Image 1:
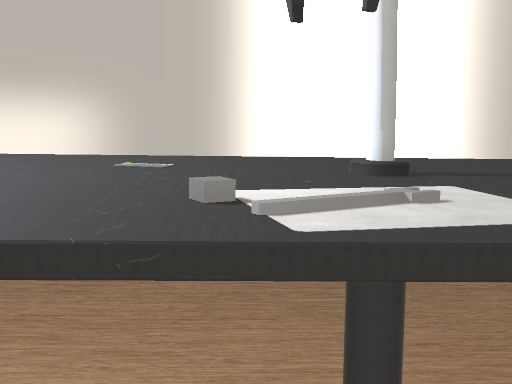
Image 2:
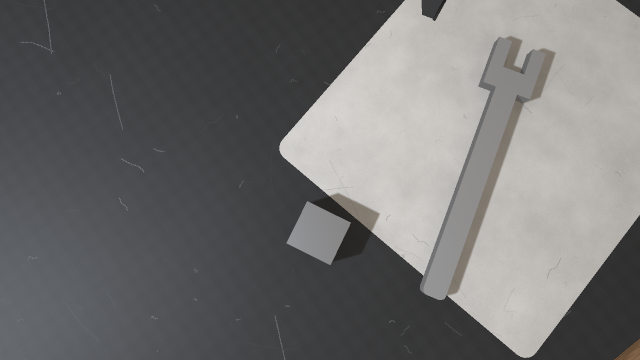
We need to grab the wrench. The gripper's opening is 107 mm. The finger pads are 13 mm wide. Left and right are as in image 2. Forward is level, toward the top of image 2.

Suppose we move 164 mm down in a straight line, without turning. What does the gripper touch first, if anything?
Nothing
